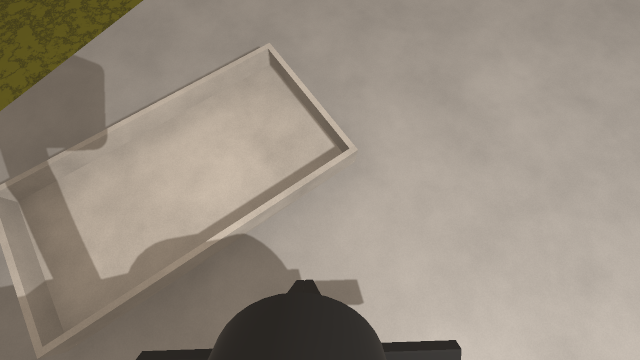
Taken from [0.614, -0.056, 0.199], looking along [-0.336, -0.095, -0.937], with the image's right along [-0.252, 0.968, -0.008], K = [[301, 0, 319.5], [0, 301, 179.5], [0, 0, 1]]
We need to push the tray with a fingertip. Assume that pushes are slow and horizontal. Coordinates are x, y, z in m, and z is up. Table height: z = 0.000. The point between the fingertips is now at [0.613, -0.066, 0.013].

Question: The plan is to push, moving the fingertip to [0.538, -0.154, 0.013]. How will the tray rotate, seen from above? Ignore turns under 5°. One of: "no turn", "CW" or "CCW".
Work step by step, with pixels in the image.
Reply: The push goes from [305, 286] to [212, 141].
In the image, it goes mostly up.
The center of mass is at [184, 178]. Projected to the push's height, it's at [179, 174].
The push's line passes right of the center of mass.
Pushing up, right of the center of mass, turns it counterclockwise.
Answer: CCW

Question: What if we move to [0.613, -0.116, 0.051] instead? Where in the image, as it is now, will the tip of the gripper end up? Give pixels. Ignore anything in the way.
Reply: [201, 257]

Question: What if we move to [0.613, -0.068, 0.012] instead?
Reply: [301, 285]

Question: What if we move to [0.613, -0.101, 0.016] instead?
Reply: [247, 270]
